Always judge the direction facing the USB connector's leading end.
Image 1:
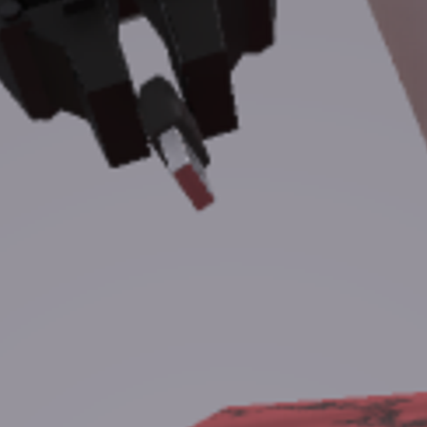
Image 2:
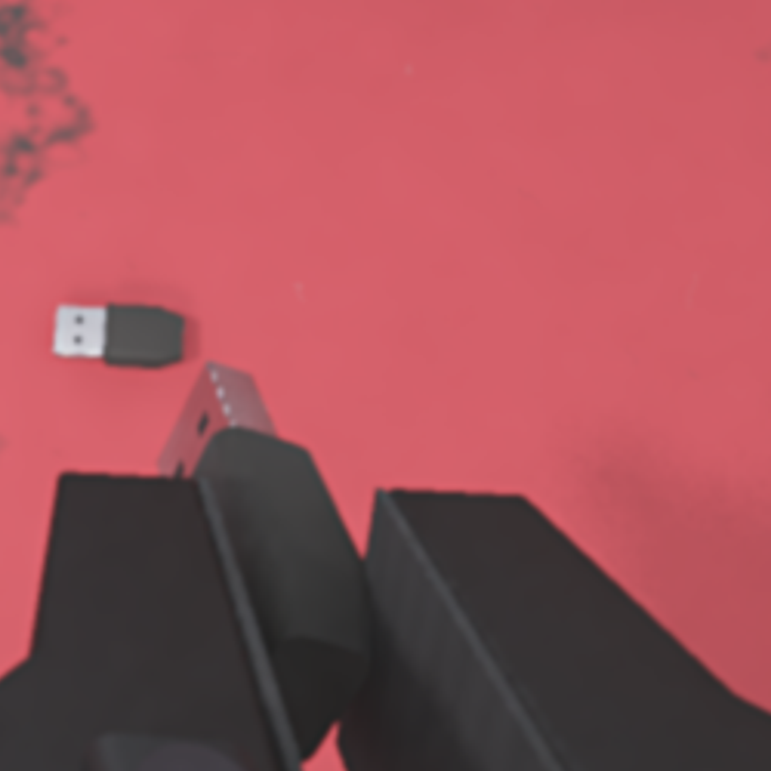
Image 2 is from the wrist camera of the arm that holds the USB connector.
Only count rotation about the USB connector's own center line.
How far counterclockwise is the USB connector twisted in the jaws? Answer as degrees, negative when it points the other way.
17

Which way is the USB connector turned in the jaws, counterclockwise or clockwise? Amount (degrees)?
17° counterclockwise

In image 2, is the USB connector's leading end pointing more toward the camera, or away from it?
Away

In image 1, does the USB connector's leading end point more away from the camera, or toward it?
Toward
